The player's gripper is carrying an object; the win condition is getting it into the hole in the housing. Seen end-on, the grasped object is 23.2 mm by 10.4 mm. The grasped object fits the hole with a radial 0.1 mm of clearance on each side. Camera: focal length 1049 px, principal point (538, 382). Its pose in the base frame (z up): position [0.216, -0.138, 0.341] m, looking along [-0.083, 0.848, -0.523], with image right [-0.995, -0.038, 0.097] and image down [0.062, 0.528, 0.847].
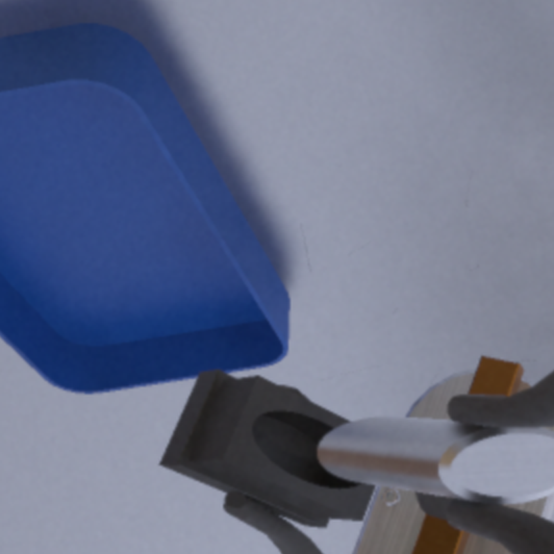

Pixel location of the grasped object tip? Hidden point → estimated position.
(381, 449)
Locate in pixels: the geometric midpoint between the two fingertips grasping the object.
(463, 459)
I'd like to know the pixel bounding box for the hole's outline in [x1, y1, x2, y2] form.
[252, 410, 368, 489]
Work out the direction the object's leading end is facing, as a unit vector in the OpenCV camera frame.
[-0.62, -0.01, 0.78]
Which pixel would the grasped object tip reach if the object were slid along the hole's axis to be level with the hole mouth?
(316, 450)
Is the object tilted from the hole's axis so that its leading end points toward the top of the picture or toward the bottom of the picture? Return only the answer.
up
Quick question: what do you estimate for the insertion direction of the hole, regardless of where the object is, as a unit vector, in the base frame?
[0.57, 0.71, -0.42]
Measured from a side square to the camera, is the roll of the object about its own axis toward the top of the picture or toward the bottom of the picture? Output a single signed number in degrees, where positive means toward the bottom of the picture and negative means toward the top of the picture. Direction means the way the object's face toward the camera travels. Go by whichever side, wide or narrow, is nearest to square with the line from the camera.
8
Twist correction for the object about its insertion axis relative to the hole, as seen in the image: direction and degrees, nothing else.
clockwise 25°
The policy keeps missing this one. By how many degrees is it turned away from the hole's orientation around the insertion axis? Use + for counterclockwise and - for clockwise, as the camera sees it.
25°
